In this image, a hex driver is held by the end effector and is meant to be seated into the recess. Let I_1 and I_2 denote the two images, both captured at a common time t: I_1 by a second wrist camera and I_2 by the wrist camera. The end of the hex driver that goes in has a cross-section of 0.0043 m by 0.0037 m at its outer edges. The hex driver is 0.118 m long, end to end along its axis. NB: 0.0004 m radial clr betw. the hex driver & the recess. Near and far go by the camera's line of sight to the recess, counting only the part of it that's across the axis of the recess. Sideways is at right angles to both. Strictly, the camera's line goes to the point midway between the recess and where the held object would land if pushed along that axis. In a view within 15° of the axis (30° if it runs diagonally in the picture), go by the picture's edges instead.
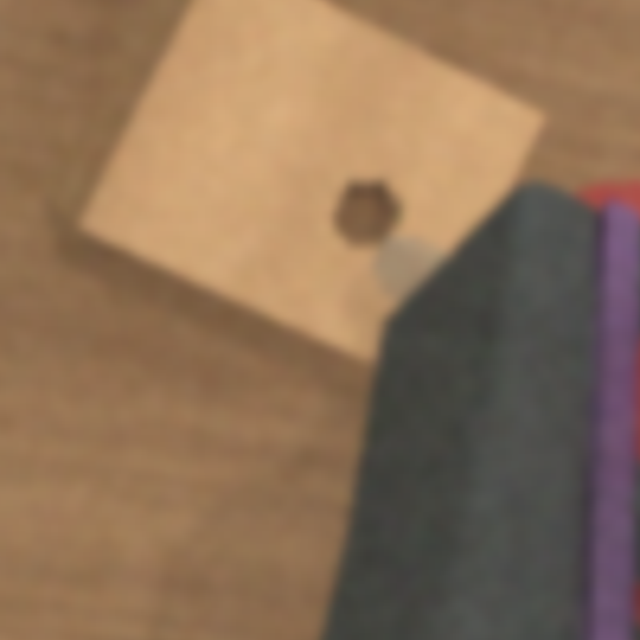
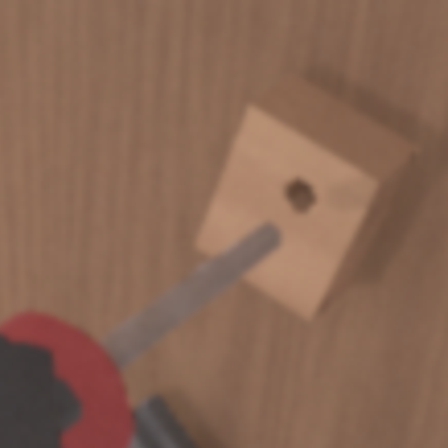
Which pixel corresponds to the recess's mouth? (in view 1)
(367, 215)
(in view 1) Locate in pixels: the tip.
(400, 265)
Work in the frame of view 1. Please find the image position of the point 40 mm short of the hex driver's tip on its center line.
(611, 368)
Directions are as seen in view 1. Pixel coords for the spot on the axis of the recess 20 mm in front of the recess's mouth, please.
(457, 276)
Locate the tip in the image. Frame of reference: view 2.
(270, 234)
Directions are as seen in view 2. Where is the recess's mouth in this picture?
(300, 196)
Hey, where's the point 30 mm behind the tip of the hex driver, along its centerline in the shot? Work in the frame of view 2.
(128, 341)
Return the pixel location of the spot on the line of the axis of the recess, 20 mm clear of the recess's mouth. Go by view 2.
(222, 260)
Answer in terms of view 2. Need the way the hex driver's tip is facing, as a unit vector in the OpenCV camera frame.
[0.68, -0.50, 0.54]
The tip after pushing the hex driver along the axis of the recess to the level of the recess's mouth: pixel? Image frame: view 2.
(309, 202)
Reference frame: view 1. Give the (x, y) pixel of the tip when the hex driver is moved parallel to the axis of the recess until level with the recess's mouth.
(356, 234)
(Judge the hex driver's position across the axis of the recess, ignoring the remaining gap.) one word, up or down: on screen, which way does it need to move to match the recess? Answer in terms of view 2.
up
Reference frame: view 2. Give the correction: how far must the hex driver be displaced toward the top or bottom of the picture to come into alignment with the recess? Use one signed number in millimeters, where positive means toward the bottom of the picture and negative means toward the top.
-1.4 mm
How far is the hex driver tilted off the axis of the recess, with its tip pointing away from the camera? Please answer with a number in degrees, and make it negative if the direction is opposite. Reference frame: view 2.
-3
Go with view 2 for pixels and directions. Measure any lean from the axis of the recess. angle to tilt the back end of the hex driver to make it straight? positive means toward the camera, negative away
+3°
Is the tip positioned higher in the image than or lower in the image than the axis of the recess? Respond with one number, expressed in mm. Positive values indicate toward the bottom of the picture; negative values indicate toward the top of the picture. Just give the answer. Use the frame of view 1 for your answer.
1.3
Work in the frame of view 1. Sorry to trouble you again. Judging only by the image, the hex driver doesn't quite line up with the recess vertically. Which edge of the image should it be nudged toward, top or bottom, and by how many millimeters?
Top, 1.3 mm
